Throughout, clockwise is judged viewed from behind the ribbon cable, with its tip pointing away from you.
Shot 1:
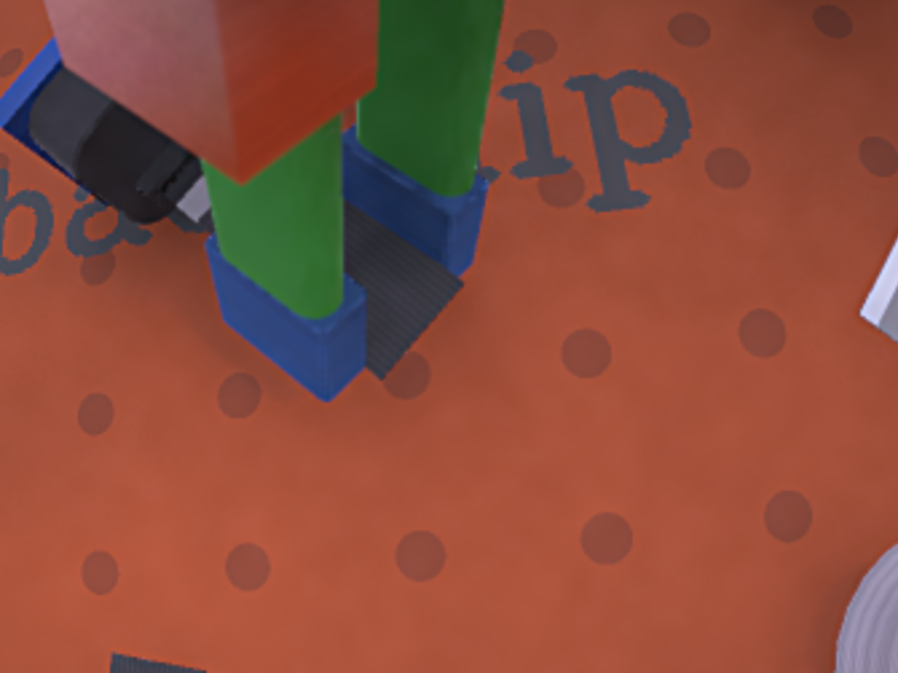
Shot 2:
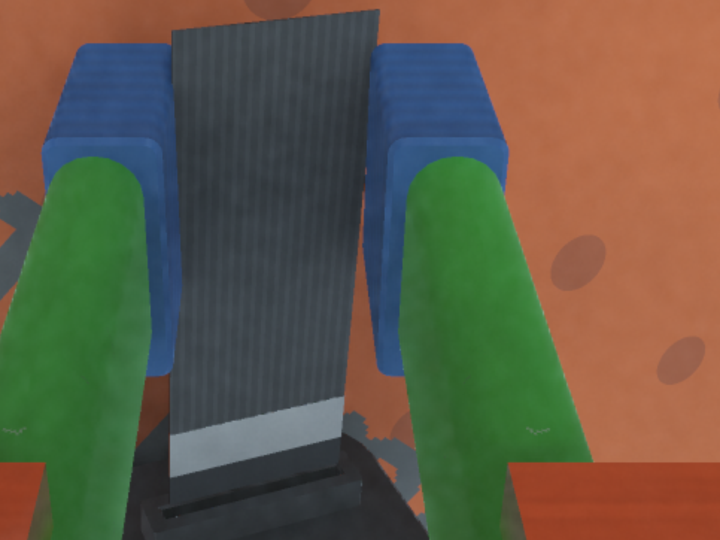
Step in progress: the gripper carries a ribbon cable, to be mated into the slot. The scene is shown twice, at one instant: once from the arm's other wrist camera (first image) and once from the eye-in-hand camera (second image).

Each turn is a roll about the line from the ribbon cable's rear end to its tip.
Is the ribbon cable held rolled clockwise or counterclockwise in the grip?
Counterclockwise
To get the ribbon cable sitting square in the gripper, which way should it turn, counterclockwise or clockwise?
Clockwise
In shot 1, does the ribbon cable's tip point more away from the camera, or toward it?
Away
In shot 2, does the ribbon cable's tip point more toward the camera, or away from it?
Away
